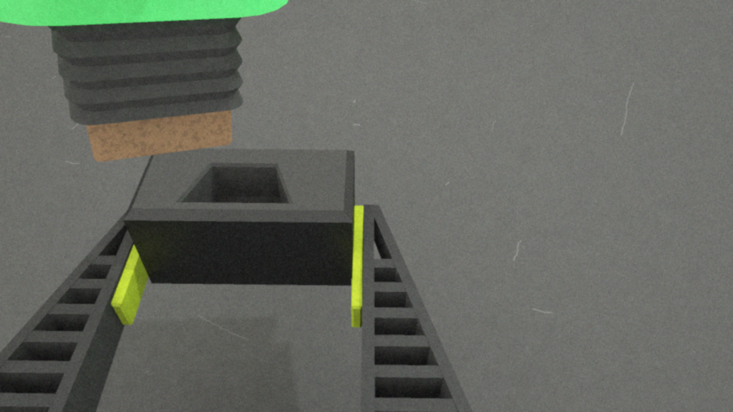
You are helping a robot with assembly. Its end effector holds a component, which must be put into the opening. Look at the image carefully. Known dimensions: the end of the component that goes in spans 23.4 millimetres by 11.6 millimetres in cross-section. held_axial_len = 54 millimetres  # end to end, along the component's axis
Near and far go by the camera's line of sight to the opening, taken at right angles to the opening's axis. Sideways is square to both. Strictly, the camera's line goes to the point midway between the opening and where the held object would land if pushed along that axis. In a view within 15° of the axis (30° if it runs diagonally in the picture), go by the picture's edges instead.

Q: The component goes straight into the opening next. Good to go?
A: Not yet. Tilt the component's tail end 8 degrees to the left, pivoting on its tip. Turn it 24 degrees clockwise, as seen from its tail end. Move the component 12.5 mm to the right and 7.4 mm further from the camera. Then slide it straight in.
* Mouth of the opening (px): (239, 182)
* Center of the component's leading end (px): (161, 136)
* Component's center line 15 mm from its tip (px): (151, 61)
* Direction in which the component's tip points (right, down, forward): [-0.12, 0.74, 0.66]
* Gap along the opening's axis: 22.1 mm
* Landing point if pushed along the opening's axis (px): (188, 218)
